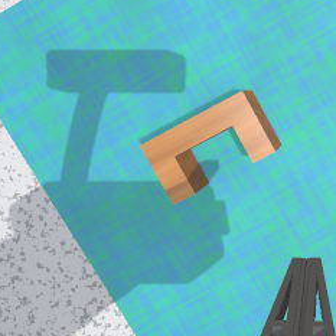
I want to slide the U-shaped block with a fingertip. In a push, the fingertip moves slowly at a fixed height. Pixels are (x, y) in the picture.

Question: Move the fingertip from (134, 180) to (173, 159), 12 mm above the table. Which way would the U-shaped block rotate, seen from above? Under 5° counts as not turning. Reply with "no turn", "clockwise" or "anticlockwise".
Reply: no turn

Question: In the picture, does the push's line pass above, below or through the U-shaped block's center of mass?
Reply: Through it

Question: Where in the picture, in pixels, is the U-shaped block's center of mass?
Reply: (211, 139)
